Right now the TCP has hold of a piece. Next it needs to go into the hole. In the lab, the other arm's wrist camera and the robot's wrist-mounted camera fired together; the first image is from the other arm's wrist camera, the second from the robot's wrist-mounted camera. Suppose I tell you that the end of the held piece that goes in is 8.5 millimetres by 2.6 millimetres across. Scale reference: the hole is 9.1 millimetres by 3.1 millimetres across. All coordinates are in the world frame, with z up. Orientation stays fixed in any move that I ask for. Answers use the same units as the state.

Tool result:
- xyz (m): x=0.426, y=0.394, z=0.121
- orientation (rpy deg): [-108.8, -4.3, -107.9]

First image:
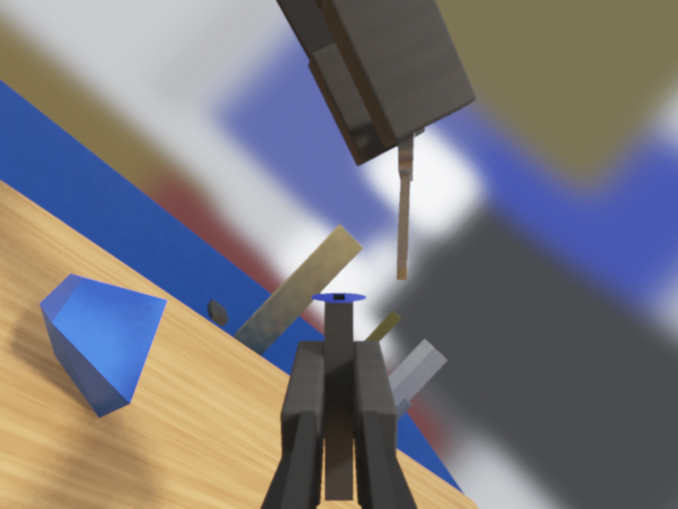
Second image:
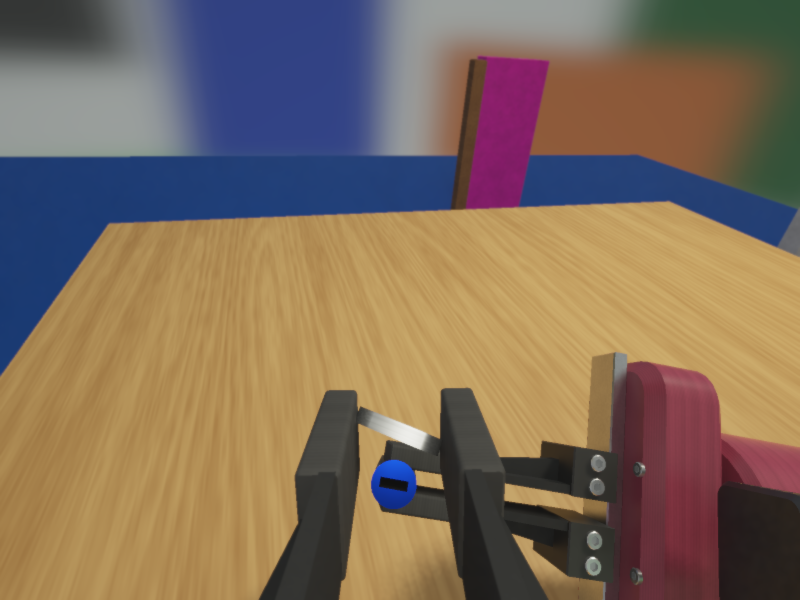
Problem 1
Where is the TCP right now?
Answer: x=0.426, y=0.394, z=0.121

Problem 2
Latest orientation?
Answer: [-108.8, -4.3, -107.9]
